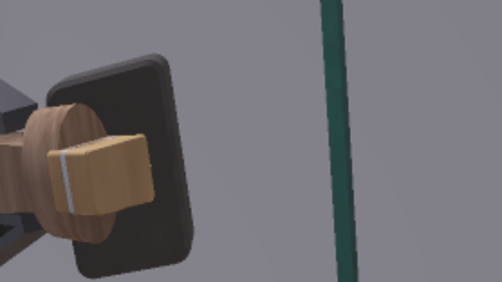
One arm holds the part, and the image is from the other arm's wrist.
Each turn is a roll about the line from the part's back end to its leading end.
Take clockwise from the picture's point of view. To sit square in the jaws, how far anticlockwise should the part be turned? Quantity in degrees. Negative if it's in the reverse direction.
0
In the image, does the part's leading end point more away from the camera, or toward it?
Toward
